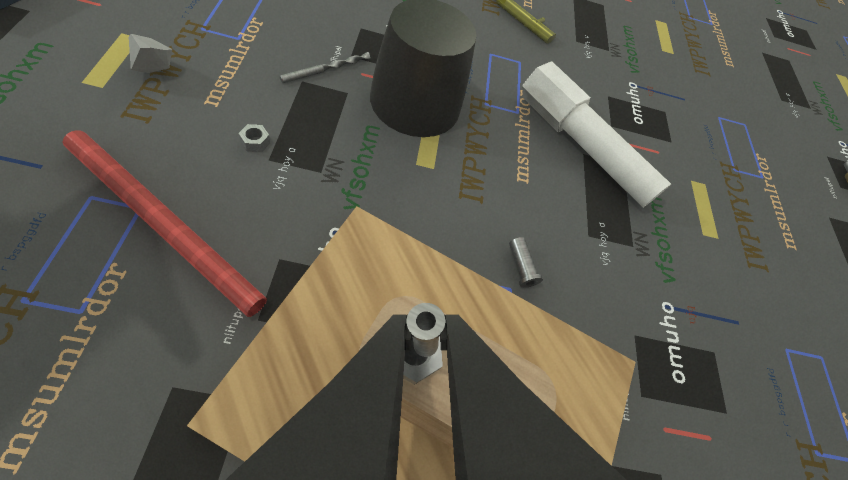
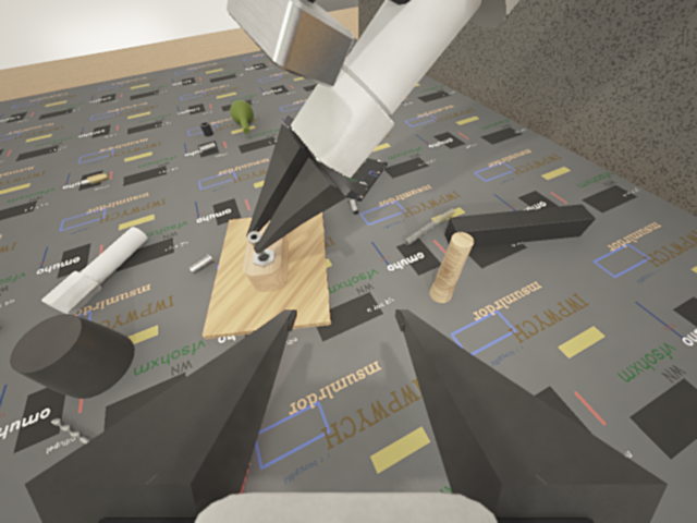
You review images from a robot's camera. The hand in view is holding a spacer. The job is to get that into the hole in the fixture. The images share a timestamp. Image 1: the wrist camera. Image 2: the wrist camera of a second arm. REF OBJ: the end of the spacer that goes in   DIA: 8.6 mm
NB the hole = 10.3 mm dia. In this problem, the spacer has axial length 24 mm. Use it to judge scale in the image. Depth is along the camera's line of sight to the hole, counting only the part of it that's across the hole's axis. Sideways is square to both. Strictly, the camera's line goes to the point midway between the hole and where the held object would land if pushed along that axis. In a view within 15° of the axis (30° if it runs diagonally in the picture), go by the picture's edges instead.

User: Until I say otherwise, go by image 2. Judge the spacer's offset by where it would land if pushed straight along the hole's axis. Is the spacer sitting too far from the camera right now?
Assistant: Yes
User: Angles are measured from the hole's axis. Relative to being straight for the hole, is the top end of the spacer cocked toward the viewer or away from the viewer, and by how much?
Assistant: Toward the viewer, 12°
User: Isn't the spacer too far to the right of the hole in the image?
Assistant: No
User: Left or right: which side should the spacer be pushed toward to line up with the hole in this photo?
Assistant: right
